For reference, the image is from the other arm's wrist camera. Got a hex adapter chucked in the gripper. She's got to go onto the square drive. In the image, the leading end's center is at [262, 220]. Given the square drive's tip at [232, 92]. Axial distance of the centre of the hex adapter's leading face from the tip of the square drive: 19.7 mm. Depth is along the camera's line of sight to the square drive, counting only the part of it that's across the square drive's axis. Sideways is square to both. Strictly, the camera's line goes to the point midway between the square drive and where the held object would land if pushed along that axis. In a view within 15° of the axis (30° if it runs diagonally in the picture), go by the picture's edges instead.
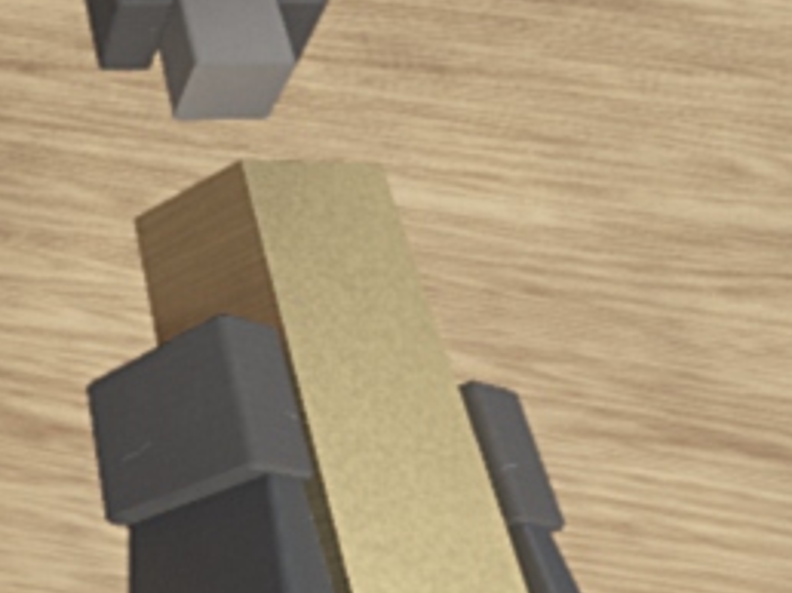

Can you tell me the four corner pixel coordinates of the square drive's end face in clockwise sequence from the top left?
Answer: [195, 63], [298, 62], [267, 119], [171, 120]

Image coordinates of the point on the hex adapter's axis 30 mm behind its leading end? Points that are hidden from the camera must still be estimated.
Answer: [330, 478]

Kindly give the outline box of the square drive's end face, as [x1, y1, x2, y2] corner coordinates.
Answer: [171, 62, 298, 120]

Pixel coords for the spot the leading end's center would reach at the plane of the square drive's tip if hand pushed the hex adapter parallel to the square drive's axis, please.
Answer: [227, 84]

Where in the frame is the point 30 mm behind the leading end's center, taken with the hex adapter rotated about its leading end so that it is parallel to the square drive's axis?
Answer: [330, 478]

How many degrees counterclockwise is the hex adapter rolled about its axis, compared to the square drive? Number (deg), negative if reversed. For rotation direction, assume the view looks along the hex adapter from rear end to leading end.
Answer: -35

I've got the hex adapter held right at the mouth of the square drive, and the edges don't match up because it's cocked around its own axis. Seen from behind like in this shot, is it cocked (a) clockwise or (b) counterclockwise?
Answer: a

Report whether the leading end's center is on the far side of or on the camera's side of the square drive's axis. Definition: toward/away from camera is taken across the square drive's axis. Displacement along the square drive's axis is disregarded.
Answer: camera's side

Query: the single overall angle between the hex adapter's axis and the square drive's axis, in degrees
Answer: 0°
